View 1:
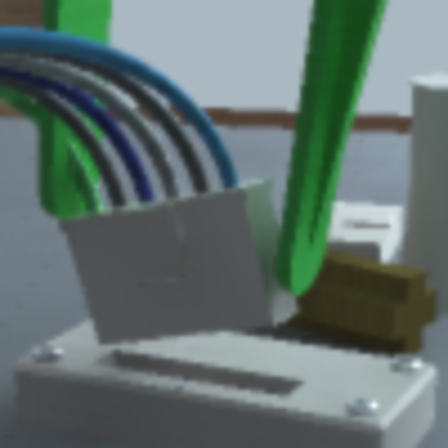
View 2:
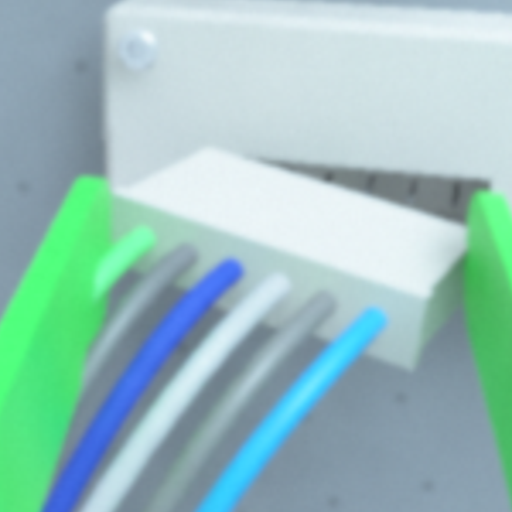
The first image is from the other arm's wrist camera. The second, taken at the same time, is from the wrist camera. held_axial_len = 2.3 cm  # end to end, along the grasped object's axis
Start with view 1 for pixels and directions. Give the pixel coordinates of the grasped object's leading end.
(196, 330)
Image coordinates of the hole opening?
(197, 372)
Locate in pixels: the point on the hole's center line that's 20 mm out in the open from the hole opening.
(194, 263)
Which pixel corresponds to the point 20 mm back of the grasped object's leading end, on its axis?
(166, 217)
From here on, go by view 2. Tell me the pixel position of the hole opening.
(343, 197)
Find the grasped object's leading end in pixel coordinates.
(335, 217)
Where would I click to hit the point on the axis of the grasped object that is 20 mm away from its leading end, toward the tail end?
(267, 268)
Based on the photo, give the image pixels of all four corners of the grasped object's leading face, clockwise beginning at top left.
(209, 147), (483, 232), (470, 293), (201, 204)
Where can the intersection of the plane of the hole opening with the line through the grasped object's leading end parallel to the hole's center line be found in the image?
(343, 197)
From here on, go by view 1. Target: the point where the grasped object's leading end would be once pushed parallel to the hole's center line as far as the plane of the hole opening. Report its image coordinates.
(197, 372)
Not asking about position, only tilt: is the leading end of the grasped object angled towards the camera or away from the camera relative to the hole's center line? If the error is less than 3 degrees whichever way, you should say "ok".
towards
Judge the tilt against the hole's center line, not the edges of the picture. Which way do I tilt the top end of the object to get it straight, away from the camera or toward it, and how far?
Toward the camera, 8 degrees
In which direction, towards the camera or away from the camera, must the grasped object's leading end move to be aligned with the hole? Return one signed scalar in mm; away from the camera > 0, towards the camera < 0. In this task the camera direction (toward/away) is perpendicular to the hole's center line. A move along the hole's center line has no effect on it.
0.0
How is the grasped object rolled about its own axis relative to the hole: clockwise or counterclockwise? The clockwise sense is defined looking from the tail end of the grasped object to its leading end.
clockwise
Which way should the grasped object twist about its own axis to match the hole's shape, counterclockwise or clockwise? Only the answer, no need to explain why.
counterclockwise
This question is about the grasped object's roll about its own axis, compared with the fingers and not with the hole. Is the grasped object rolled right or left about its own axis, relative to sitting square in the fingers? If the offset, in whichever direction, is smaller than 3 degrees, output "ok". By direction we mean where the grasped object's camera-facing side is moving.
left
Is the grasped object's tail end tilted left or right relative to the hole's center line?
left
